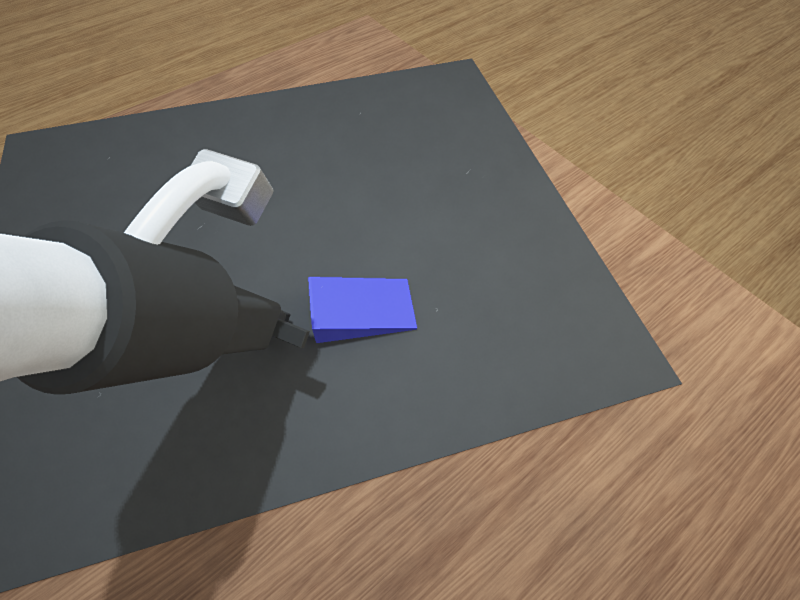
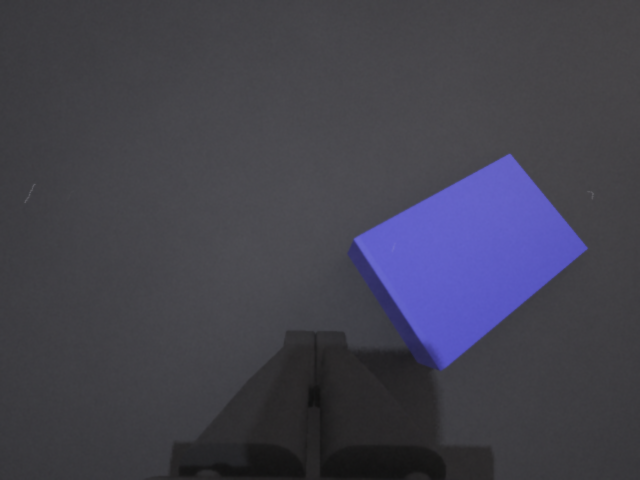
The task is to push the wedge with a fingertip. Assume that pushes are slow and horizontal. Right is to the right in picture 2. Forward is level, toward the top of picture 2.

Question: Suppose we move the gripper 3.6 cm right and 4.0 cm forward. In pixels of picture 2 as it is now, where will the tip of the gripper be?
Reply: (414, 226)

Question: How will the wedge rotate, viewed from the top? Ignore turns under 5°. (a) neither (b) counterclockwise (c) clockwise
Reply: c

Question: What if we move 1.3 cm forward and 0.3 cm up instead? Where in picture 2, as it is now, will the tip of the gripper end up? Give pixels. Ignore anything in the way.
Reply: (315, 301)
